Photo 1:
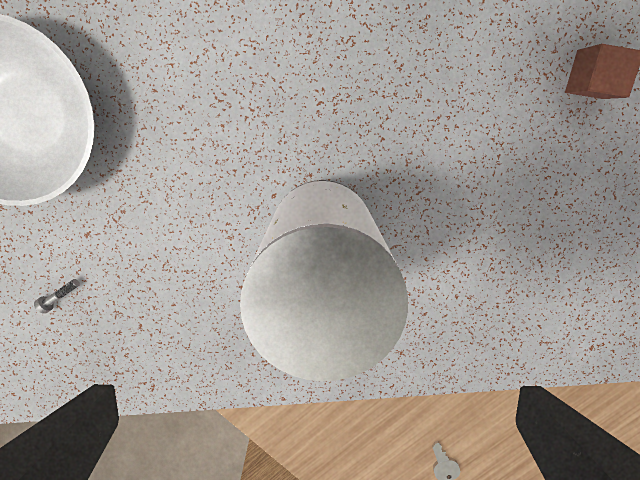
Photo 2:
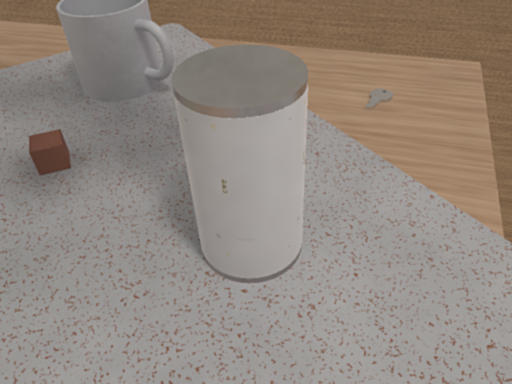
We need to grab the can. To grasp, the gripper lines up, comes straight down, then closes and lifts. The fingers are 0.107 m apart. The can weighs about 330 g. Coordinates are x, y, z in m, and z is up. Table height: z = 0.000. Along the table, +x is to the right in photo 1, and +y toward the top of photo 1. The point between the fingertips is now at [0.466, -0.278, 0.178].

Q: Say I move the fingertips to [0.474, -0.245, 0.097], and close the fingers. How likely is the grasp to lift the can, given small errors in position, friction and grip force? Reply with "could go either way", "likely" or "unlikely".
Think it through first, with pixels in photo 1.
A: Open fingertips: [211, 214] and [462, 215]
Their height above the table: 0.097 m
Way in: clear.
The fingers overlap it by 0.025 m from their tips.
They only catch its edge, so the first finger pushes it aside.
Answer: unlikely

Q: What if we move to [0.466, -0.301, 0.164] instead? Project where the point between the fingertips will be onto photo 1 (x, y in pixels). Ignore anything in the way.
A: [317, 438]

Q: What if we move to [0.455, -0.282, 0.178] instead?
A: [277, 415]

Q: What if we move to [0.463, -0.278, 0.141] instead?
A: [311, 334]

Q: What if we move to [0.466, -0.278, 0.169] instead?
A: [317, 383]
